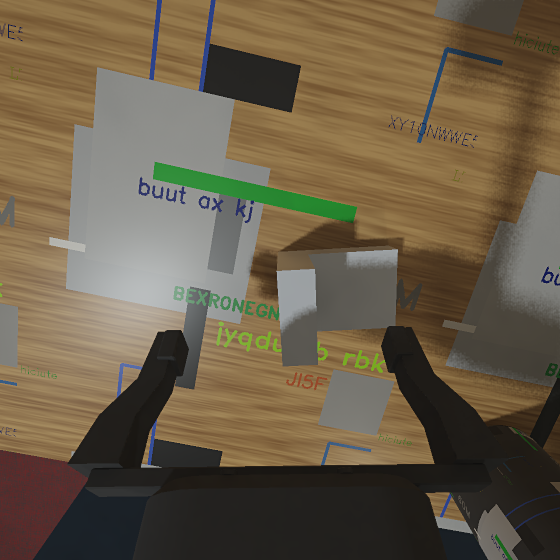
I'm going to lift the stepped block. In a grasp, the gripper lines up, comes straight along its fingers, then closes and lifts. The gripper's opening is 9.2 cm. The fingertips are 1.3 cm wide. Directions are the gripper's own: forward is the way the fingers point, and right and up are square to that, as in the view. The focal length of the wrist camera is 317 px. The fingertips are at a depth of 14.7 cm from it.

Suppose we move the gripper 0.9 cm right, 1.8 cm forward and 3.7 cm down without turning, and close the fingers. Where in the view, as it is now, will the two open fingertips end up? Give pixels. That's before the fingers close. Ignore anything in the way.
(222, 350) and (378, 348)

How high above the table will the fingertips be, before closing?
3.6 cm

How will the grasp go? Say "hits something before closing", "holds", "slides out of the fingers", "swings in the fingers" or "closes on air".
holds

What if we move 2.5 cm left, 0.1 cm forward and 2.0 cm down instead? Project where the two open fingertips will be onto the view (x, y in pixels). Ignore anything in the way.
(146, 362) and (326, 359)
